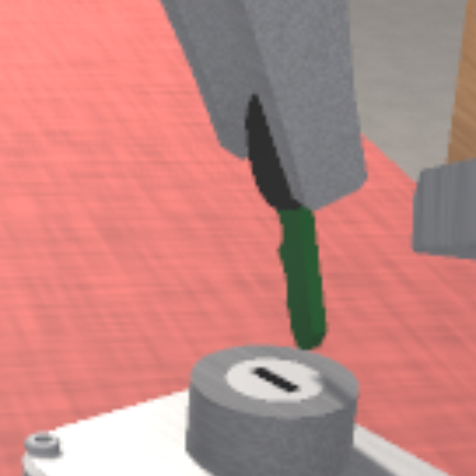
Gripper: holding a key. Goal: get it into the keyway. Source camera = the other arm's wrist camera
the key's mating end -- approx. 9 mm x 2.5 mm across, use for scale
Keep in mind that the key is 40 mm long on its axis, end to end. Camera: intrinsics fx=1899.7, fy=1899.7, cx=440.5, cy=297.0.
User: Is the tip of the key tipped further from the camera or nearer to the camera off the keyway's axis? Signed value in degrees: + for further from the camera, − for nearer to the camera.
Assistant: -11
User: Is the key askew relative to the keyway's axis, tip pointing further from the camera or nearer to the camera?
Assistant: Nearer
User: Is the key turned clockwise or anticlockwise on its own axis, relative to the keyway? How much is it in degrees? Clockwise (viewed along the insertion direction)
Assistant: Can't tell exactly from this view: probably between 22° clockwise and 7° anticlockwise. A closer look or another angle would help.
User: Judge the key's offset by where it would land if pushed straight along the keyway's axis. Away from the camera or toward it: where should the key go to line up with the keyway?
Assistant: Toward it
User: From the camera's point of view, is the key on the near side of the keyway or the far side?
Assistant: The far side.
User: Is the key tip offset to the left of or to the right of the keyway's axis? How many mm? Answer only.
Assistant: Right, 5 mm
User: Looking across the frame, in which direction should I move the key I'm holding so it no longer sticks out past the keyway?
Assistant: To the left.
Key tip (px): (308, 347)
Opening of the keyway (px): (275, 380)
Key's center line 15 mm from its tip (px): (297, 252)
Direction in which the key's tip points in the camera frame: [0.10, 0.97, 0.21]
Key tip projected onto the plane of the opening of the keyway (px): (306, 369)
